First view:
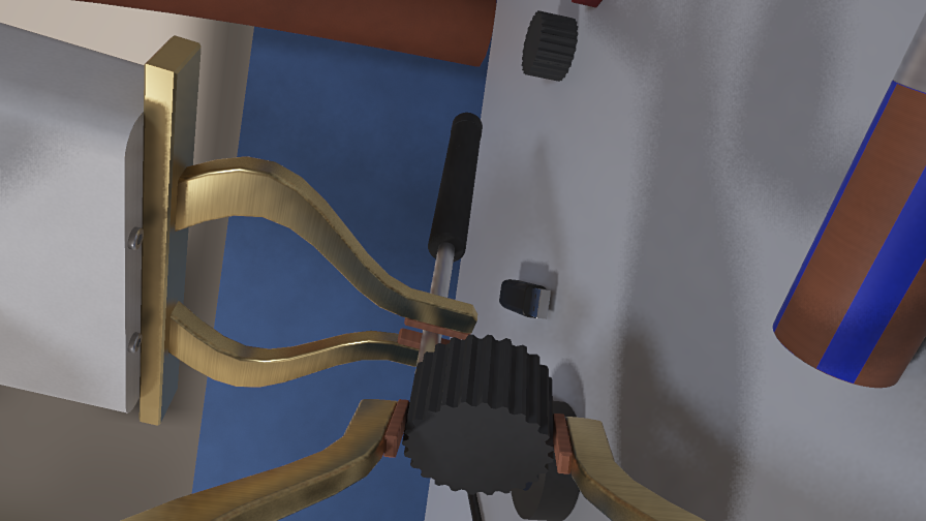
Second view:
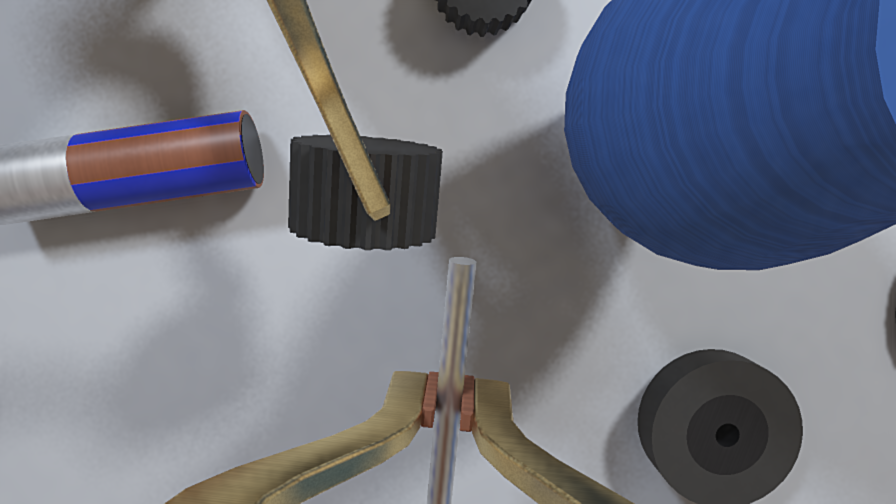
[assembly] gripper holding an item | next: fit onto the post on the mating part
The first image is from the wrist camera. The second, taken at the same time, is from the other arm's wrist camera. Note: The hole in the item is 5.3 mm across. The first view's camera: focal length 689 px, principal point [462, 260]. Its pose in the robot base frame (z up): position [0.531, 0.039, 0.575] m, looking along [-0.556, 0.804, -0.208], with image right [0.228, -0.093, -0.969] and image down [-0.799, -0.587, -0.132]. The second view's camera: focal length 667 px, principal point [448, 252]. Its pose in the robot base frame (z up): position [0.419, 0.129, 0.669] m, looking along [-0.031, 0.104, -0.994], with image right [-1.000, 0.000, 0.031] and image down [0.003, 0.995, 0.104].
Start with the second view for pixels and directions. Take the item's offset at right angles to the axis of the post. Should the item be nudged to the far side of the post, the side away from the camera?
No
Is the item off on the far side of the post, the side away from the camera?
Yes
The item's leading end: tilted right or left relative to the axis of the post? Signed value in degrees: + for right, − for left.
0
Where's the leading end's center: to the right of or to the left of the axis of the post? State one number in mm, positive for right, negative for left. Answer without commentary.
-19
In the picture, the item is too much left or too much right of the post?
Too much left
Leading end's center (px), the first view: [483, 383]
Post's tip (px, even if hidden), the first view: [417, 422]
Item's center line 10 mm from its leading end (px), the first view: [479, 422]
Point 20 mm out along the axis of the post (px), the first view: [403, 502]
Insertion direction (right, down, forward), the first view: [0.08, -0.62, 0.78]
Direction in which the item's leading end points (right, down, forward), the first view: [0.08, -0.62, 0.78]
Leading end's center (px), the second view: [362, 230]
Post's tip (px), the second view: [462, 260]
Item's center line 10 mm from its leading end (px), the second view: [365, 180]
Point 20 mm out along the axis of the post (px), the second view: [473, 151]
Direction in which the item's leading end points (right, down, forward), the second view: [-0.09, 0.96, 0.26]
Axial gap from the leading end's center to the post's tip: 2 mm
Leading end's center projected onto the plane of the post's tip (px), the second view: [362, 238]
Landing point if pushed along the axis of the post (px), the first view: [483, 377]
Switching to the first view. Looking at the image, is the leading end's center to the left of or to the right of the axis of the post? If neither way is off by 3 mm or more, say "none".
Right
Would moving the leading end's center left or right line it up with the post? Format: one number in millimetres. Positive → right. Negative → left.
-13
